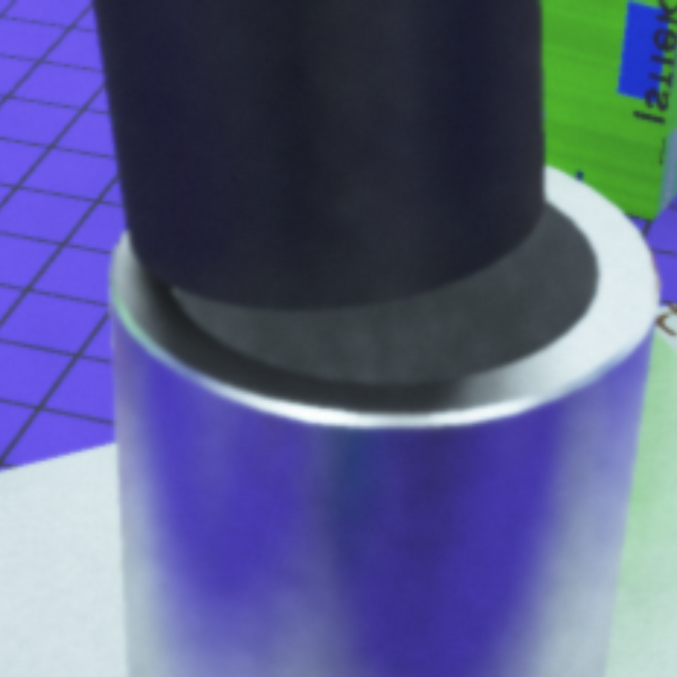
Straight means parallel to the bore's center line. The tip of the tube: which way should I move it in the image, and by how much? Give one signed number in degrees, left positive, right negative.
6°
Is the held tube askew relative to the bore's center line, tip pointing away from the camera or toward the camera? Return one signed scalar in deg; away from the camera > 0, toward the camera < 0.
-3
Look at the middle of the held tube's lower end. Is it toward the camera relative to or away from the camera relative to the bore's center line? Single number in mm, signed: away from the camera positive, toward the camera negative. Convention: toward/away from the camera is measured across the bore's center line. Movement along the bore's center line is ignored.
3
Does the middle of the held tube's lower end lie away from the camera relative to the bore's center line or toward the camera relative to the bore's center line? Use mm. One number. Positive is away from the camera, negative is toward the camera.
3
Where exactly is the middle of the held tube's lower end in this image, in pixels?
x=334, y=208
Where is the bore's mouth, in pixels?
x=383, y=262
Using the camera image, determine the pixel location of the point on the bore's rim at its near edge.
x=380, y=383
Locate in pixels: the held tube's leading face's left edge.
x=128, y=223
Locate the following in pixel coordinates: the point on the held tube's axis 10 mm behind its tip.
x=321, y=58
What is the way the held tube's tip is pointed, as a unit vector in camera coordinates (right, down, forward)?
[0.11, 0.79, 0.61]
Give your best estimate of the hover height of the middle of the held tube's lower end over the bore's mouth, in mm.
2 mm
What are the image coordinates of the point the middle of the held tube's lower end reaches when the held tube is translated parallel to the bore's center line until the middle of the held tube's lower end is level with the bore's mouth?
x=333, y=232
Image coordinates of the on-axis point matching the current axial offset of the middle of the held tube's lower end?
x=384, y=237
